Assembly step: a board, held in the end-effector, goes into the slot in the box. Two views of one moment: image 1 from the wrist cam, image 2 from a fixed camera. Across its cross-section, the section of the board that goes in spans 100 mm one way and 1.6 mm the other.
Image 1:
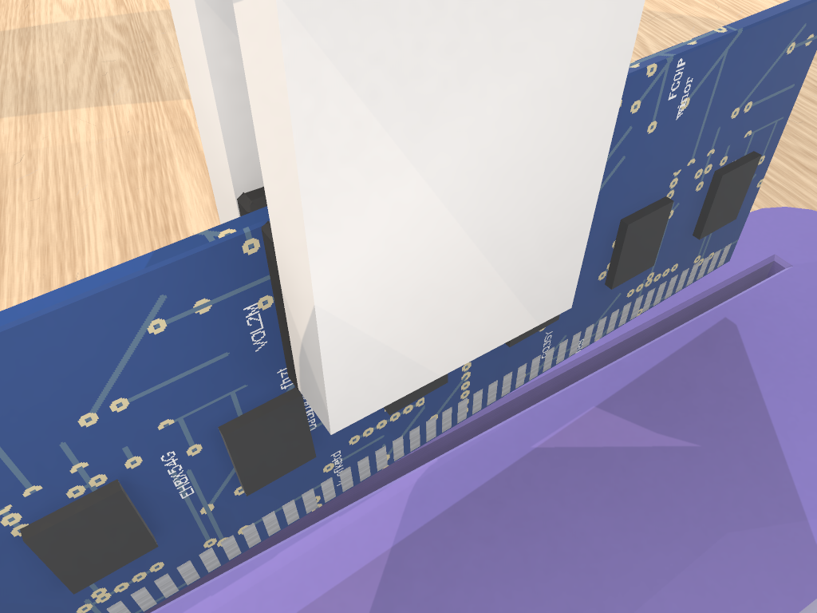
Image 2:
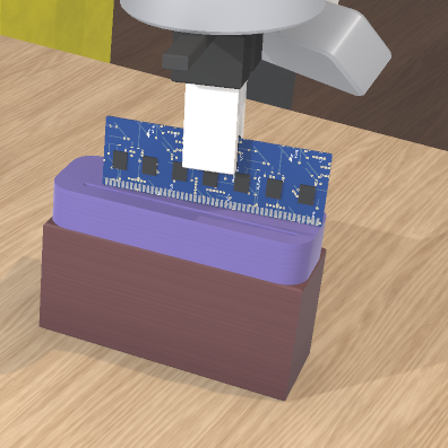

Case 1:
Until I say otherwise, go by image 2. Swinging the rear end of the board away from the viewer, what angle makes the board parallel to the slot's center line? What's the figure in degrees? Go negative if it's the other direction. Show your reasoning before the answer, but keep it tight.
Lower end at (208, 204)
10 mm back along its center line: (210, 184)
If it were straight, that would be at (210, 184)
The difference has a component of 0.1 px away from the viewer
At about 0.99 px/mm, that's 0.1 / 0.99 = 0.1 mm
Its rear end leans asin(0.1 / 10) = 1° that way, so its lower end points toward the viewer
Answer: -1

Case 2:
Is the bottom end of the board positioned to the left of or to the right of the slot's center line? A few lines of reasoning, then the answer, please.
Lower end at (208, 204), slot at (185, 208)
Gap along the axis ≈ 4.2 mm
Pushed straight in, it lands at (207, 212)
Its miss has a component of 21.8 px to the right
Scale that way ≈ 2.25 px/mm
Offset = 21.8 / 2.25 = 9.7 mm
Answer: right

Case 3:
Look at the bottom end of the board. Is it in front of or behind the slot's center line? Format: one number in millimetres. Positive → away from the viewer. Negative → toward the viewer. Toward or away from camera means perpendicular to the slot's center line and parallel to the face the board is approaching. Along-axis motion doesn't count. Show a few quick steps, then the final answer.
Image 2: lower end at (208, 204), slot at (185, 208)
Image 1: lower end at (411, 445), slot at (483, 421)
Let g be the gap along the axis, d the offset away from image 2's camera, and s the offset to the right in image 2
s ≈ 9.7 mm
In image 2 it looks 2.8 mm out along the axis: 0.89 g + 0.46 d = 2.8
In image 1 it looks -7.3 mm across the axis (right is positive): 0.81 d - 0.59 s = -7.3
Solving: g = 4.2 mm, d = -1.9 mm
Answer: -1.9

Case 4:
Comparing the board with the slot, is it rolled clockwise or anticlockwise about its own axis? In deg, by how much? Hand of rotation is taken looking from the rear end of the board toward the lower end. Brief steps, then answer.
Across its lower end, its midline runs from (108, 184) to (315, 225)
Matched to the slot, that would run from (110, 182) to (314, 228)
So it's rolled about 4° anticlockwise
Answer: 4 degrees anticlockwise

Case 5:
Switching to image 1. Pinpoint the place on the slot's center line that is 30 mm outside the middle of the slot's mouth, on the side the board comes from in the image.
(496, 210)

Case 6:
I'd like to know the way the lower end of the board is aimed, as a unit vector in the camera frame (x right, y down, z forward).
[0.02, 0.70, 0.71]

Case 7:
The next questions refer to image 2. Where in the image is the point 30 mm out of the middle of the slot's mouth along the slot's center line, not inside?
(191, 148)

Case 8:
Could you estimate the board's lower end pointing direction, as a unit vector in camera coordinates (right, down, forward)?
[0.01, 0.90, 0.44]

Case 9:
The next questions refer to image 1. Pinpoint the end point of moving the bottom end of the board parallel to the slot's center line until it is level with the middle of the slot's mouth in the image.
(412, 466)
